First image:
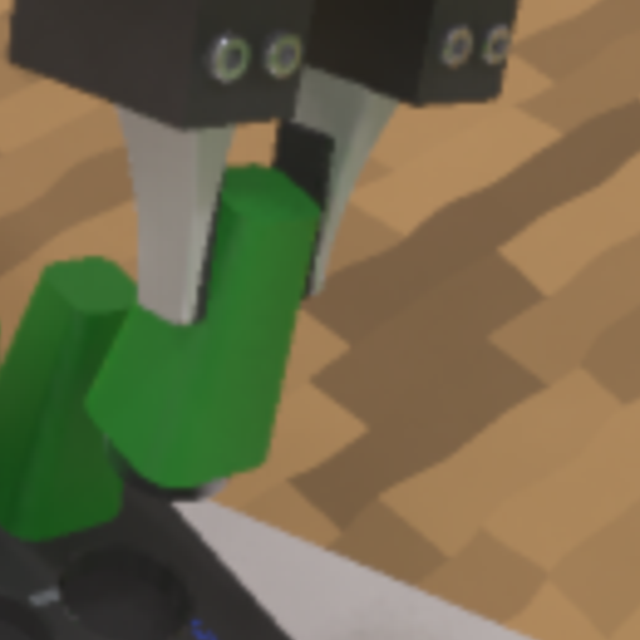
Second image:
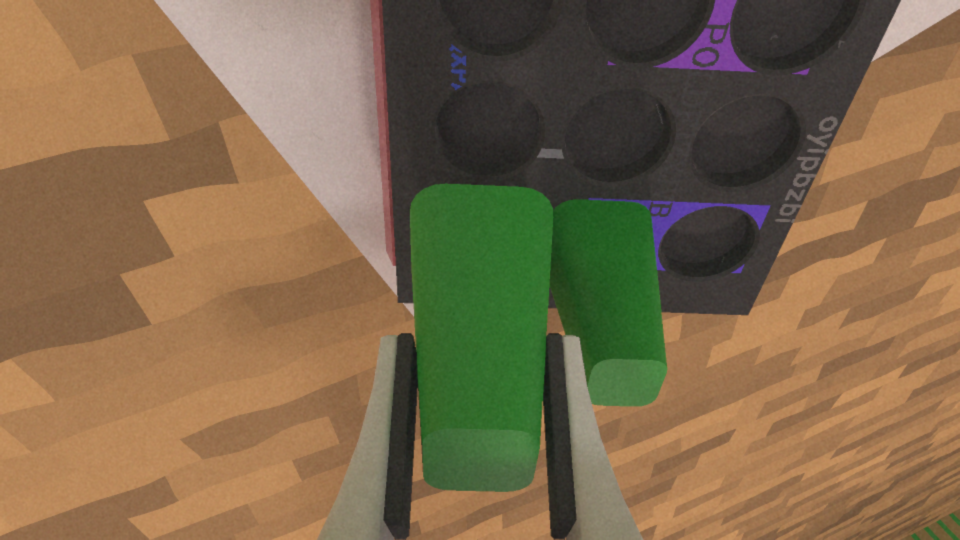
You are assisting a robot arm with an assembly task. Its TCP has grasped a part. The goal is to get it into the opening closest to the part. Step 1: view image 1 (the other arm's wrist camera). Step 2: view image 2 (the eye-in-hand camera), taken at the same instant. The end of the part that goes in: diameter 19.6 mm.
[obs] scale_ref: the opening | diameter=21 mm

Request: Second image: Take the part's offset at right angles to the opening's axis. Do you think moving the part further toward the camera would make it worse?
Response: No
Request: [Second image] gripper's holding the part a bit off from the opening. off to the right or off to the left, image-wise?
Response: to the left
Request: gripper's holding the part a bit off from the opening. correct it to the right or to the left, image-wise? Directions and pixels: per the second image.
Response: to the right
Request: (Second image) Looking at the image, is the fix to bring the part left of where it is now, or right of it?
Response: The fix is to bring it right.
